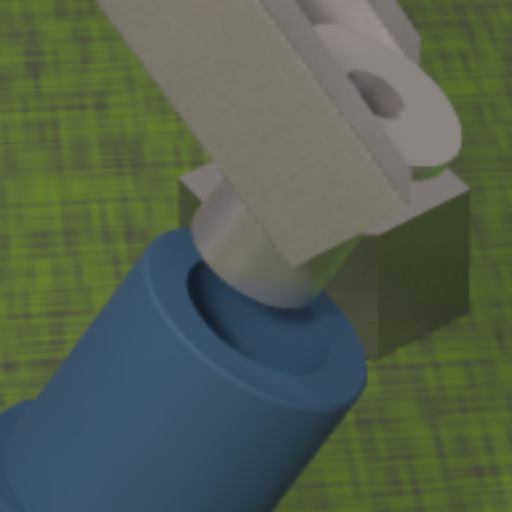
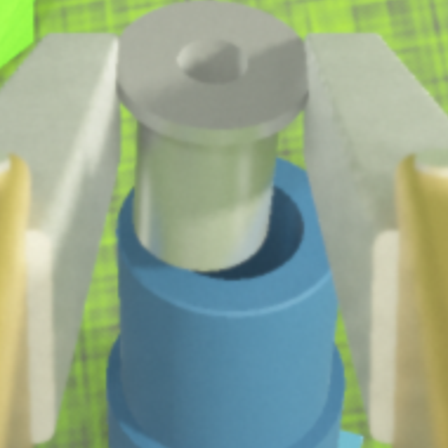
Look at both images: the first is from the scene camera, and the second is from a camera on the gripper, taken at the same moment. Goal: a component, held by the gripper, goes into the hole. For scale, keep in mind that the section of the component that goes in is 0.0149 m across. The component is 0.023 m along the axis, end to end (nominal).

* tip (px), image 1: (255, 255)
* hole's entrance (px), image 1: (258, 315)
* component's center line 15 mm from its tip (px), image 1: (333, 150)
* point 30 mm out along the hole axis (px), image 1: (420, 100)
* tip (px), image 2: (200, 219)
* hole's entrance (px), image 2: (231, 224)
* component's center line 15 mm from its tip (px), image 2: (208, 118)
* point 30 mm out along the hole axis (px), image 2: (238, 15)
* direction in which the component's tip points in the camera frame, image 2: [-0.06, 0.78, 0.62]
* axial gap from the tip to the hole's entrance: 4.0 mm
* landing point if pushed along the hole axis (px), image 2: (200, 244)
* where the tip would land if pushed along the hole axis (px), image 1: (234, 283)
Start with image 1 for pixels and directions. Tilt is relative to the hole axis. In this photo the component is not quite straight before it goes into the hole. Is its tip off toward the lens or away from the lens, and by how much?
Away from the lens, 2.6°
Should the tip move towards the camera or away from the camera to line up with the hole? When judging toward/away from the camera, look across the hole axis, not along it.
towards
